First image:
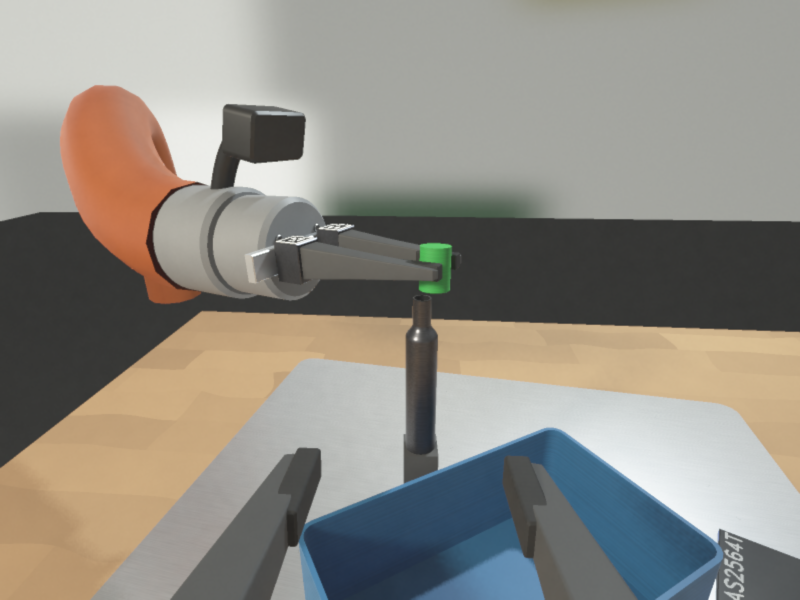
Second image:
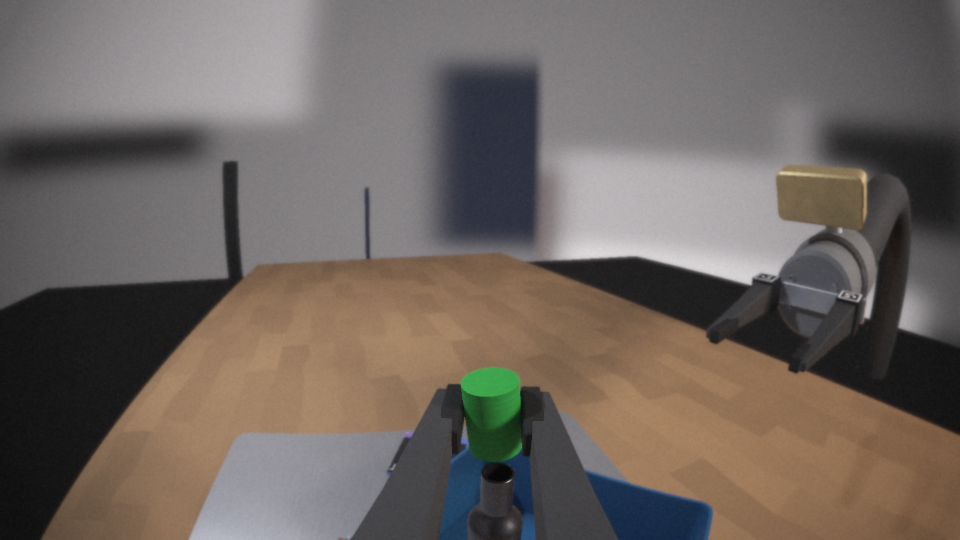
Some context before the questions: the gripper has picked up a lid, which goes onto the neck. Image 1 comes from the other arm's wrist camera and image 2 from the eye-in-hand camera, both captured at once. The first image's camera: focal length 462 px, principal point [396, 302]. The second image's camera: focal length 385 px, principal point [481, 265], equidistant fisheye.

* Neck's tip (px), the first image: [422, 297]
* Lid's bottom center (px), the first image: [434, 289]
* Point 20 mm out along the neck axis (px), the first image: [422, 261]
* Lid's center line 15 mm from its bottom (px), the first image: [435, 261]
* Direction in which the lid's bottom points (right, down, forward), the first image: [-0.01, 0.96, 0.27]
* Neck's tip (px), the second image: [498, 472]
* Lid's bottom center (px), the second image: [495, 445]
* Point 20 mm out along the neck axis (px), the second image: [501, 418]
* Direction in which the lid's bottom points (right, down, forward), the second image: [0.08, 0.97, 0.22]
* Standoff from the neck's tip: 5.4 mm
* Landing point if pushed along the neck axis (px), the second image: [494, 458]
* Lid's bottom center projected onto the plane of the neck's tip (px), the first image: [434, 299]
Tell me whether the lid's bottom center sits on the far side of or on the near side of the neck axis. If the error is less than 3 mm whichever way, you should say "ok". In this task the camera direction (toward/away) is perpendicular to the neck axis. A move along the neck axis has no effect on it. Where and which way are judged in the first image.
ok
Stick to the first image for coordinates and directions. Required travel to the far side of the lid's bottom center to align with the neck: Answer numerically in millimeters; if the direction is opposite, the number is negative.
1.9
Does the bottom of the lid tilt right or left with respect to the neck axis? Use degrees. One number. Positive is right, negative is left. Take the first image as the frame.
-0.7
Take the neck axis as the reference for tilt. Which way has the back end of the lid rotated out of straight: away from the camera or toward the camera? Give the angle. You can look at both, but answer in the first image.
Away from the camera, 6.0°
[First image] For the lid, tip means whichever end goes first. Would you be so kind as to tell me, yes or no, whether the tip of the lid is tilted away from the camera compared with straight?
No
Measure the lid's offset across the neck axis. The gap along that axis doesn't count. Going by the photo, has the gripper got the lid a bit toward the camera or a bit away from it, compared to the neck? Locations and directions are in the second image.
A bit away from the camera, 6.5 mm.
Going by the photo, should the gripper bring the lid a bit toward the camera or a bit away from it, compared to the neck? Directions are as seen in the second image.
A bit toward the camera, 6.5 mm.
